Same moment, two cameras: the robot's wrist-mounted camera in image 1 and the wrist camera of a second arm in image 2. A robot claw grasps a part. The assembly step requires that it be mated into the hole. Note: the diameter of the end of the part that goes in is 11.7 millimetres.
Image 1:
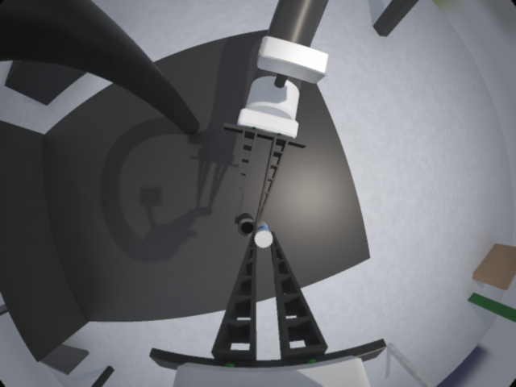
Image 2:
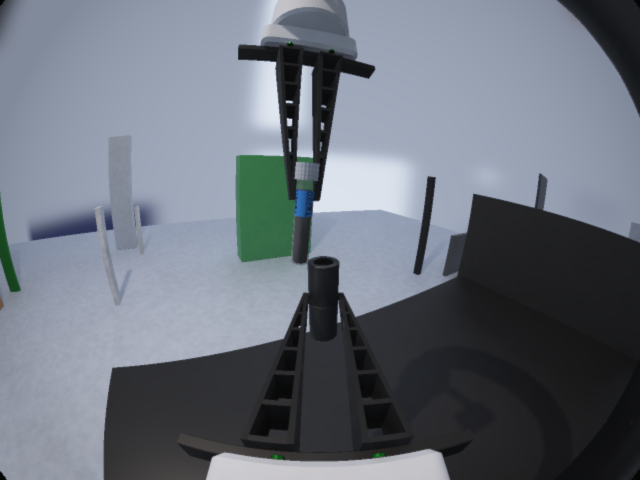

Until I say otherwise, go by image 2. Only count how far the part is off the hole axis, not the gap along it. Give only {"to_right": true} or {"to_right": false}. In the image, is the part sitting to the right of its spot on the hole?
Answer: {"to_right": false}
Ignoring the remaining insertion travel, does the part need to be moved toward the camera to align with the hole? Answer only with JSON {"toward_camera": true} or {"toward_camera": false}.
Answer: {"toward_camera": false}
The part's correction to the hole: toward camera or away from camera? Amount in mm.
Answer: Away from camera, 5.1 mm.
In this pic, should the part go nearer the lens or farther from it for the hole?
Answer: Farther
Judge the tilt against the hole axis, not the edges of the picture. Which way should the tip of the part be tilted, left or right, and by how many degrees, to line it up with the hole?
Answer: Right, 6 degrees
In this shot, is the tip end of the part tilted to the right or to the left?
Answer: It's tilted to the left.
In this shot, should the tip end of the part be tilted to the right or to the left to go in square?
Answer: It should be tilted to the right.
